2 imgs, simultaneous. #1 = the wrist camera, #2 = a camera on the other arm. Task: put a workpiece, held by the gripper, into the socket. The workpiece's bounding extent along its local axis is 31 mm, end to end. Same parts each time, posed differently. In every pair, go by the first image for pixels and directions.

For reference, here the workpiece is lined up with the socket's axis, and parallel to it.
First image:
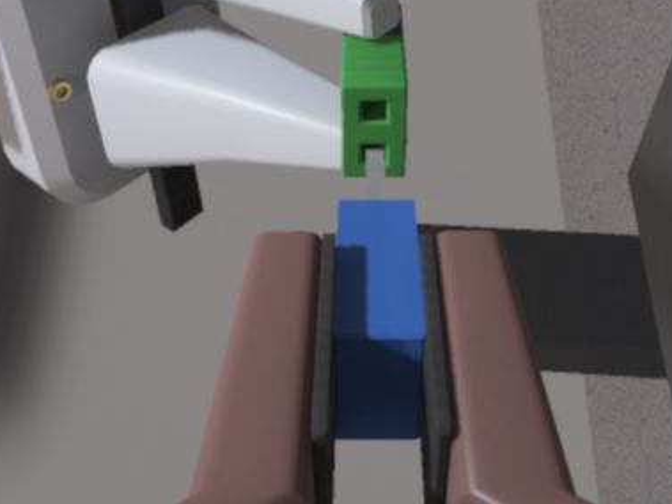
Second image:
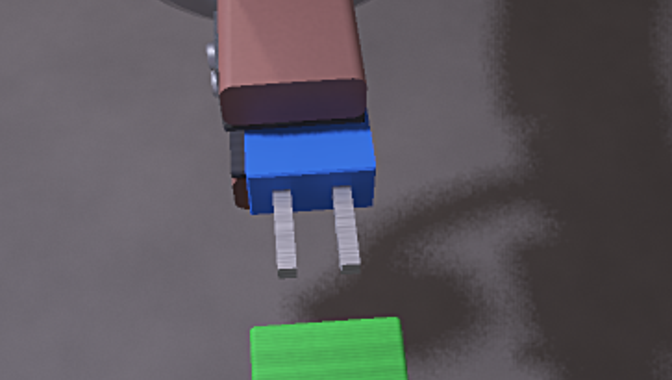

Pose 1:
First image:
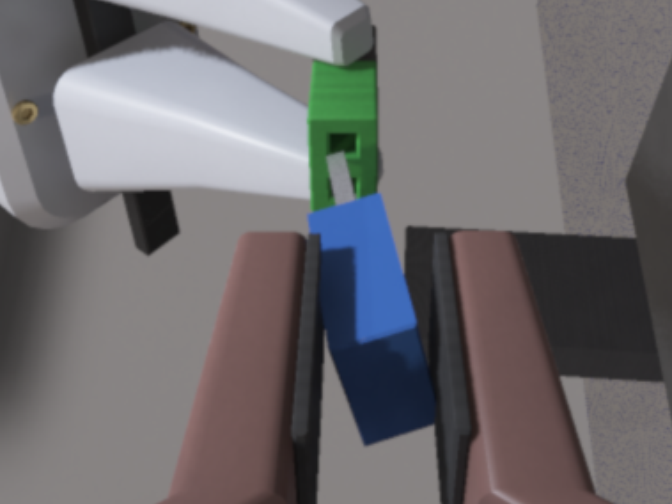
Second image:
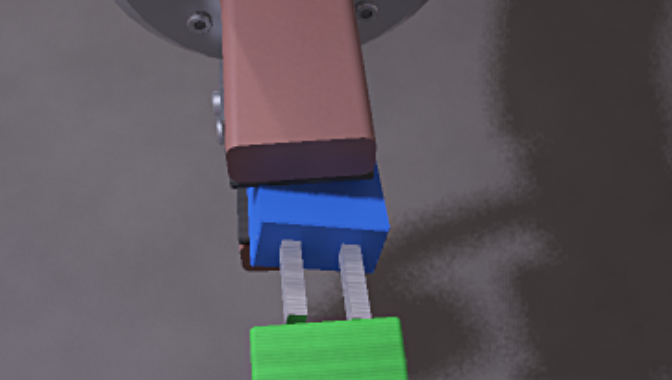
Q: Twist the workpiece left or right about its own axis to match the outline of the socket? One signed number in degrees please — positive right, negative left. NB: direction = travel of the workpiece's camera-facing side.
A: 12
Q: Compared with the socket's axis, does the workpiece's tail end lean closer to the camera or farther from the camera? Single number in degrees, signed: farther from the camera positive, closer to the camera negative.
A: -1
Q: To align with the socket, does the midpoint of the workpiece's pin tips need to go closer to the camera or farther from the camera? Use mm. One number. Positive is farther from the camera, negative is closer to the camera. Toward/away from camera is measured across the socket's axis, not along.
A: -0.6
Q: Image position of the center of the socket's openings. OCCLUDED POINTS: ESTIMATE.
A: (343, 167)

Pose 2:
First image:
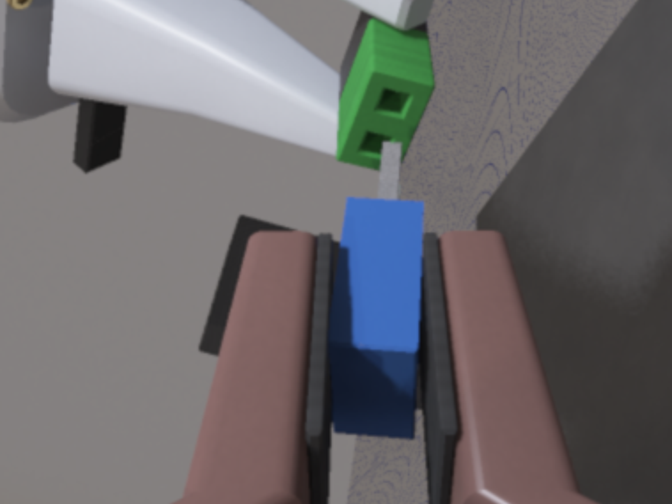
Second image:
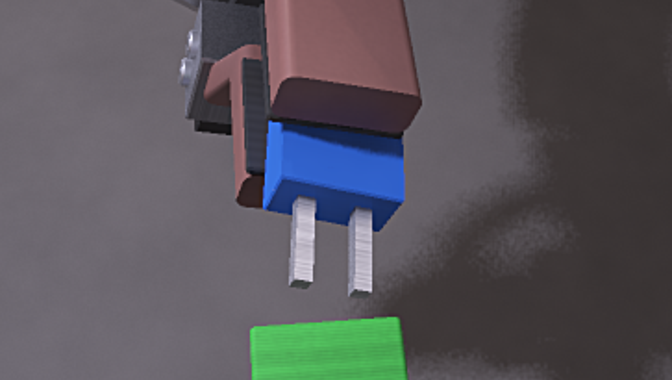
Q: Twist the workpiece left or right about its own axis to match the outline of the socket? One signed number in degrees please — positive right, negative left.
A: 18
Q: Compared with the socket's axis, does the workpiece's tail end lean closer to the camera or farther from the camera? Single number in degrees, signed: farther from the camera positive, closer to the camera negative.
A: 5
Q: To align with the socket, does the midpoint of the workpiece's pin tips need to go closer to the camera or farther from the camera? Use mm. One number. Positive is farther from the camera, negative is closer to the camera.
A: -1.7
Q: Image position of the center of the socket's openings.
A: (384, 124)

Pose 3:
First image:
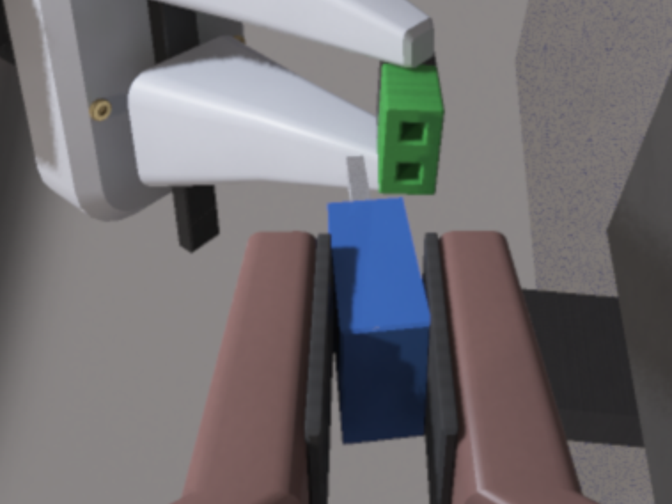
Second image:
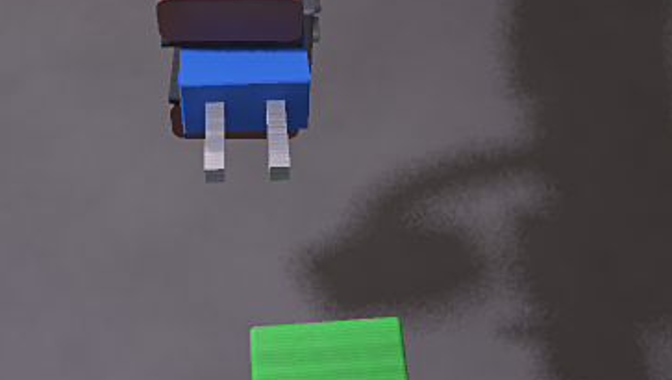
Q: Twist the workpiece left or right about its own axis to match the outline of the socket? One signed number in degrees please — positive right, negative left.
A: 3
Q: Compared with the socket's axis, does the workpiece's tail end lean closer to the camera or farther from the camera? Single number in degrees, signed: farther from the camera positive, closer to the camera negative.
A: 1
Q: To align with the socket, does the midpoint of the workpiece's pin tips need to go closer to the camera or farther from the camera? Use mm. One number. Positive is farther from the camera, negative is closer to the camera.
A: 8.9
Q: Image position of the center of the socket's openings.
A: (410, 153)

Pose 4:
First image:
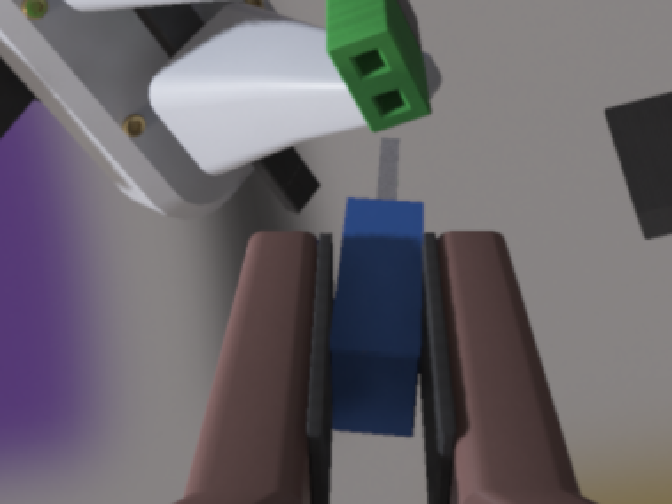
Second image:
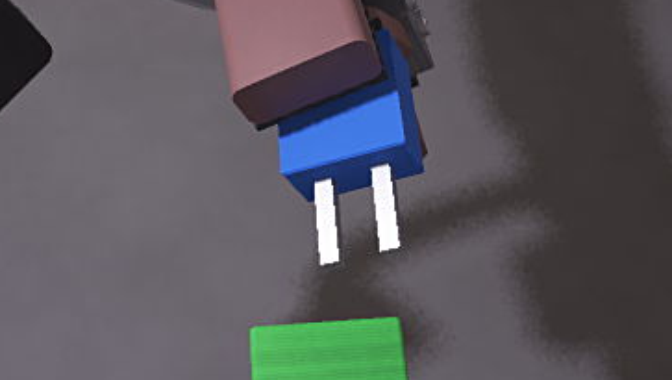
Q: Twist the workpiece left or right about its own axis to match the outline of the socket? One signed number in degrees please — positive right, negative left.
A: -23
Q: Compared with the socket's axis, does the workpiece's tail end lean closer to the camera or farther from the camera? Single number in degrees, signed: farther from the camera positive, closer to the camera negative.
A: 3
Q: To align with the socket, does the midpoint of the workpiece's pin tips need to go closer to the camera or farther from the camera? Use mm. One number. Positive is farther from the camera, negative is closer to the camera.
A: -5.7
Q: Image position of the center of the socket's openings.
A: (380, 84)

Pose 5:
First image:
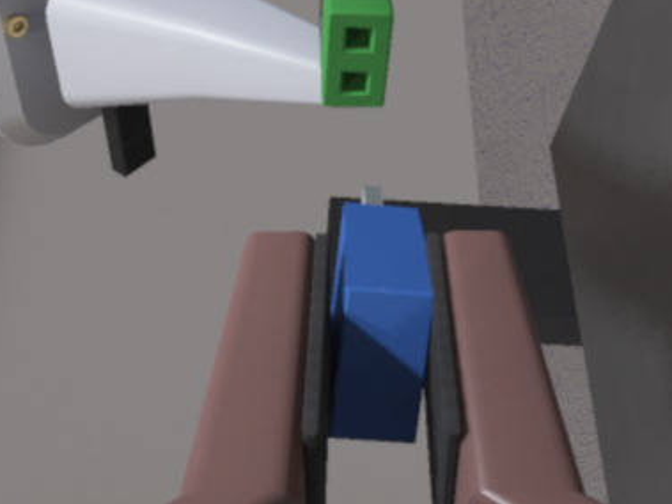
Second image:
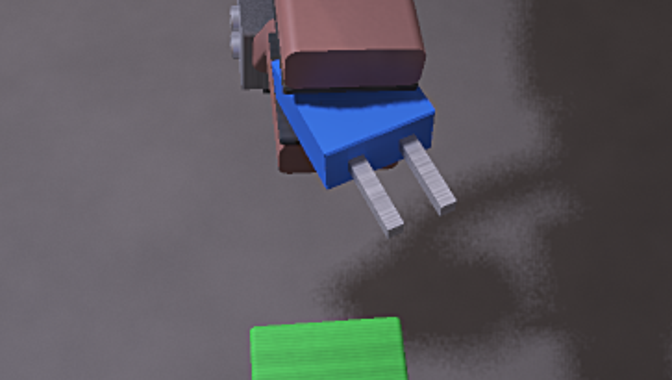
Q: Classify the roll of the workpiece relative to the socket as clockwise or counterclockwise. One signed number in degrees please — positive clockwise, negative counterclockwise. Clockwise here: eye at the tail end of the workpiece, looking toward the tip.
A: 3
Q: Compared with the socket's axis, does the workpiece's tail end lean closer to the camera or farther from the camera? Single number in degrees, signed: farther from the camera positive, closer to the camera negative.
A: -20
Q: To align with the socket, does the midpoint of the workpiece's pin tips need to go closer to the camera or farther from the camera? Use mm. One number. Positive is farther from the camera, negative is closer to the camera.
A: -14.6
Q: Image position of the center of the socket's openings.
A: (356, 62)
